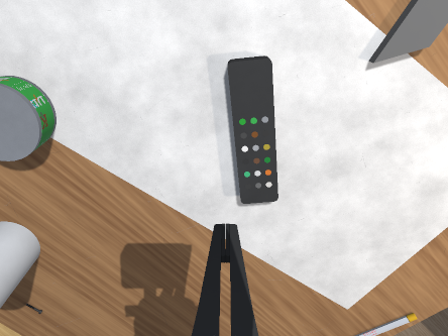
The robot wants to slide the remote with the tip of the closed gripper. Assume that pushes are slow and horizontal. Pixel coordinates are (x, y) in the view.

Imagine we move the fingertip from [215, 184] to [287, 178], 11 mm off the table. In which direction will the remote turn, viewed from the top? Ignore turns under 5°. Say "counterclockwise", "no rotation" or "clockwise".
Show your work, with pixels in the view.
In the view, it goes mostly right.
The center of mass is at [254, 134].
The push's line passes below the center of mass.
Pushing right, below the center of mass, turns it counterclockwise.
Answer: counterclockwise
